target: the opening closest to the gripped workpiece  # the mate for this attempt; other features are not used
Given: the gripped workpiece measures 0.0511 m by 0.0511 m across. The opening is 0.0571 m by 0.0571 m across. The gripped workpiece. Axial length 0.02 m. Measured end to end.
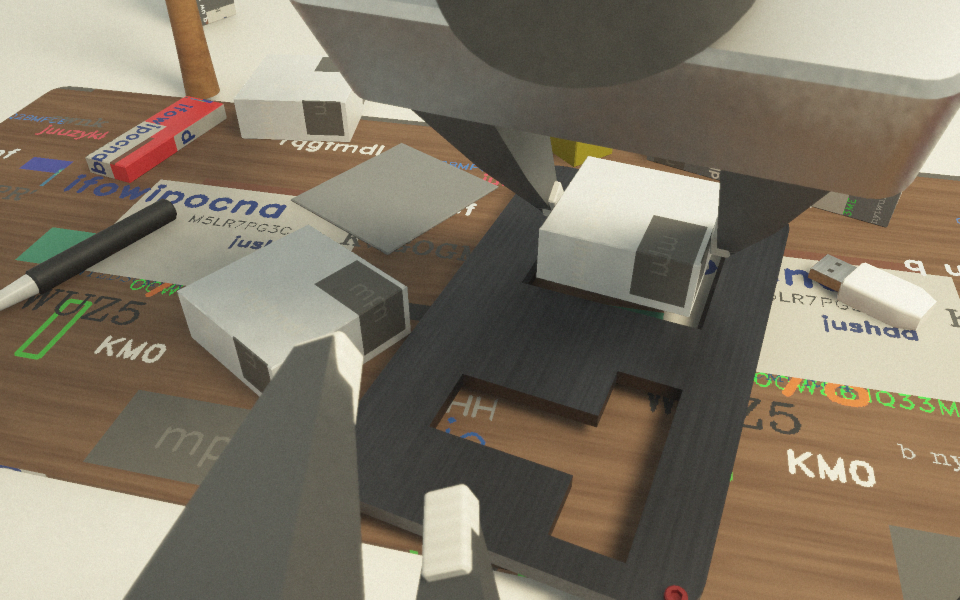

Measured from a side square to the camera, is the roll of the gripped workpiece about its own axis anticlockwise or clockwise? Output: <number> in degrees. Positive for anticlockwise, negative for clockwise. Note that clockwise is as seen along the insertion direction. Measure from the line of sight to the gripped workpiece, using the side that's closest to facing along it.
-10

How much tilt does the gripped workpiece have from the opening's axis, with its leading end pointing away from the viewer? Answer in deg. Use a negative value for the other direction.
0

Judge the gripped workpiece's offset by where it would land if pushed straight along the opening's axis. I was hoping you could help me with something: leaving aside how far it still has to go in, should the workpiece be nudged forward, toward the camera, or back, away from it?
back

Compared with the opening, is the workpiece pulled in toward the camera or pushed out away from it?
Pulled in
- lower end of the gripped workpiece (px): (631, 254)
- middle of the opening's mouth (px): (632, 254)
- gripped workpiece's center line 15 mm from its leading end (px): (636, 218)
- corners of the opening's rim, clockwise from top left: (580, 197), (729, 230), (697, 325), (527, 281)
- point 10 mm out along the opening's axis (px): (636, 231)
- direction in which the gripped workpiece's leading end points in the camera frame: [0.01, 0.77, 0.64]
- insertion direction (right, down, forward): [0.01, 0.77, 0.64]
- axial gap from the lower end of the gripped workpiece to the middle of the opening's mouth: 2 mm
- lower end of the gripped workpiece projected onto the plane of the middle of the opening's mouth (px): (630, 258)
